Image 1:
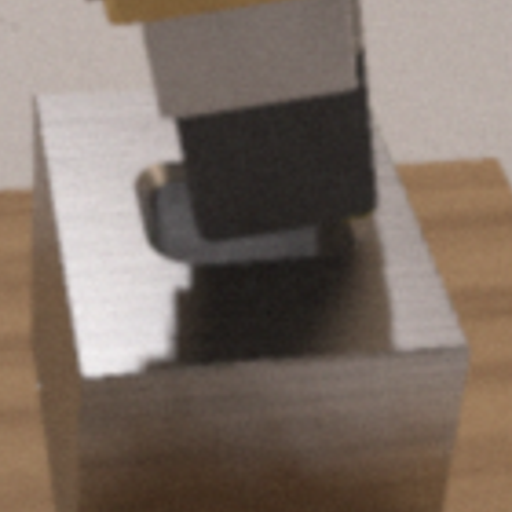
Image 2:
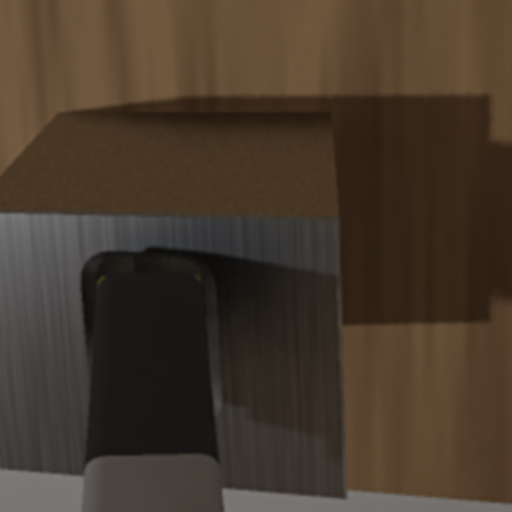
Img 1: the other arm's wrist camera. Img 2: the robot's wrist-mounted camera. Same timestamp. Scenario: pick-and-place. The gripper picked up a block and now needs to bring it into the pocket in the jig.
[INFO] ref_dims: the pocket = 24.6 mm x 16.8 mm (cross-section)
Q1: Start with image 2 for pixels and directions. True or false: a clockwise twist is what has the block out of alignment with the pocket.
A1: True
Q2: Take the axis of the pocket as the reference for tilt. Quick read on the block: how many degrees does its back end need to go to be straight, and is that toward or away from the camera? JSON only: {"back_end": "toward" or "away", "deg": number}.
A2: {"back_end": "toward", "deg": 7.6}
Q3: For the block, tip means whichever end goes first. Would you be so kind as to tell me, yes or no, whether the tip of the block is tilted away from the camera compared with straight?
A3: No
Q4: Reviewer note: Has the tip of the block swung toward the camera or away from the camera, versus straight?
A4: The tip has swung 7.6° toward the camera.
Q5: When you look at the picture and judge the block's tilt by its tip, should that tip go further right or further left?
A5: The tip should go further right.
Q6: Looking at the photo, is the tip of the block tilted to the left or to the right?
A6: To the left.
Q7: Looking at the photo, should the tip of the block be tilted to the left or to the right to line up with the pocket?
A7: To the right.
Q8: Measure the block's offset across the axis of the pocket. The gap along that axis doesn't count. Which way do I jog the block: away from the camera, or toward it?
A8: away
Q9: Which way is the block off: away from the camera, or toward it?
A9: toward
